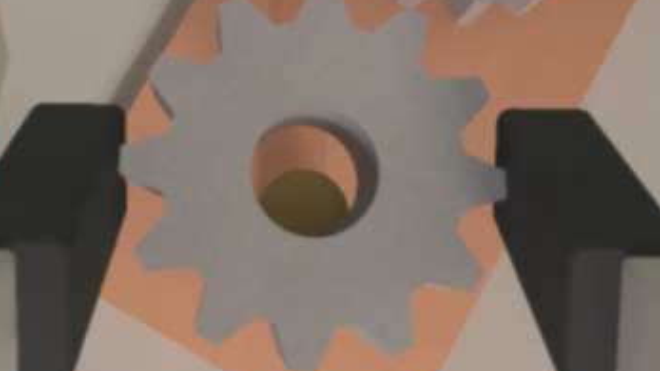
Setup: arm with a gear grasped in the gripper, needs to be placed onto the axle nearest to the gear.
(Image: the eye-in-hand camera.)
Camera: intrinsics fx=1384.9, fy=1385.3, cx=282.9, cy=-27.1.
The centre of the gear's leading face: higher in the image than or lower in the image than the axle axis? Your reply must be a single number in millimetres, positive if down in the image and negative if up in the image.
-4
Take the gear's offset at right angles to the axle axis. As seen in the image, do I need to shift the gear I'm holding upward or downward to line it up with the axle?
downward
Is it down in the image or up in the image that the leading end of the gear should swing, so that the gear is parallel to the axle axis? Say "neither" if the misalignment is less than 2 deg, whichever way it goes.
neither
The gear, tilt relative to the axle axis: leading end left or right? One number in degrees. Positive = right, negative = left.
-2
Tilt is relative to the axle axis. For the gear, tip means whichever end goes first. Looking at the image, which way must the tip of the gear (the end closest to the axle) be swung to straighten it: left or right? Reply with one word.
right
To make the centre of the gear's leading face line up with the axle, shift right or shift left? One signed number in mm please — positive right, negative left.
0
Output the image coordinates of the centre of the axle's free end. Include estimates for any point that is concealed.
x=303, y=215
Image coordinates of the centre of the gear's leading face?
x=300, y=182
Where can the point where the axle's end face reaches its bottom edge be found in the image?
x=303, y=263
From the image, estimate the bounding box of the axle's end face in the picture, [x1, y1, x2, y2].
[256, 169, 349, 263]
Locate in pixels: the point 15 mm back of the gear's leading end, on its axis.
x=309, y=175
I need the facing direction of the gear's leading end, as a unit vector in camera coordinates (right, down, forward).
[-0.06, 0.20, 0.98]
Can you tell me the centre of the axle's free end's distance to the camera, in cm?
17.3 cm
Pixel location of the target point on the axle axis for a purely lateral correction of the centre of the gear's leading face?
x=303, y=215
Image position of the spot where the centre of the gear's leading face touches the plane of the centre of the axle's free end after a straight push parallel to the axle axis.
x=300, y=182
